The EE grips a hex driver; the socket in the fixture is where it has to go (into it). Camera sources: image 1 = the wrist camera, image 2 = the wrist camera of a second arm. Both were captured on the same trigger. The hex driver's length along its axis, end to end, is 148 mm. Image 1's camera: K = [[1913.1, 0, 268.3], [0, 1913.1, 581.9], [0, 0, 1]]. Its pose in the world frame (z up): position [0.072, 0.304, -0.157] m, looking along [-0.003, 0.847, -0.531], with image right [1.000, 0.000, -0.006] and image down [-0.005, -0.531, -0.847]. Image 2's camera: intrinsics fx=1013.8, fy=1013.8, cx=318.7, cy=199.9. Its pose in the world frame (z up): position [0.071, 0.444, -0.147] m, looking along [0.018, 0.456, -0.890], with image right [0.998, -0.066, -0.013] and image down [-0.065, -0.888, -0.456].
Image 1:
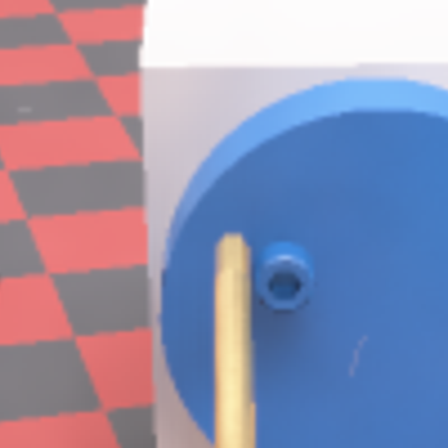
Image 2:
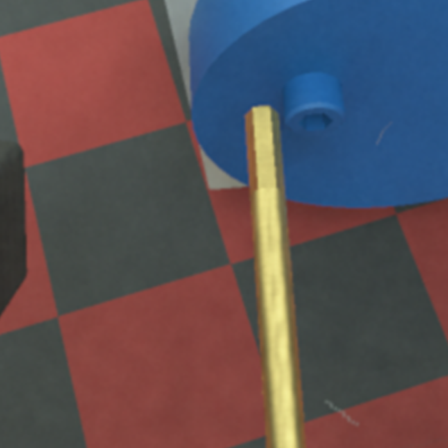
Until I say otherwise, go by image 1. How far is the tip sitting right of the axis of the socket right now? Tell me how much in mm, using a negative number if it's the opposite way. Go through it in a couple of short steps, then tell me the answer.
Tip at x=232, y=248, socket at x=284, y=285
Gap along the axis ≈ 1.5 mm
Pushed straight in, it lands at x=232, y=243
Its miss has a component of 50.4 px left
Scale that way ≈ 8.95 px/mm
Offset = 50.4 / 8.95 = 5.6 mm
Answer: -5.6
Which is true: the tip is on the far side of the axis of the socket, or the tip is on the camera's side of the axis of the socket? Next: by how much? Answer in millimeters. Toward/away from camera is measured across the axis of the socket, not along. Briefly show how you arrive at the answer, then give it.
Image 1: tip at x=232, y=248, socket at x=284, y=285
Image 2: tip at x=261, y=113, socket at x=315, y=122
Let g be the gap along the axis, d the offset away from image 1's camera, and s the offset to the right in image 1
s ≈ -5.6 mm
In image 1 it looks -4.5 mm out along the axis: 0.4 g + 0.92 d + 0.03 s = -4.5
In image 2 it looks -1.6 mm out along the axis: 0.85 g + 0.52 d = -1.6
Solving: g = 1.4 mm, d = -5.3 mm
Answer: camera's side, 5.3 mm
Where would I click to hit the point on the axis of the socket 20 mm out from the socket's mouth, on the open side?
x=290, y=362
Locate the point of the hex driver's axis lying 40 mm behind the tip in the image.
x=235, y=413
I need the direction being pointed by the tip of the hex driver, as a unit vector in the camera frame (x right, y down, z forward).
[-0.02, -0.53, 0.85]
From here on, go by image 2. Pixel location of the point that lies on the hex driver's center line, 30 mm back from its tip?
x=281, y=386
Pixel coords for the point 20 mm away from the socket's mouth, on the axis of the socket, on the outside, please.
x=332, y=287
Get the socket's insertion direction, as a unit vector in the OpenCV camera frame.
[-0.09, -0.89, 0.46]
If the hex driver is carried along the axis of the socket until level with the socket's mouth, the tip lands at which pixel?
x=260, y=101
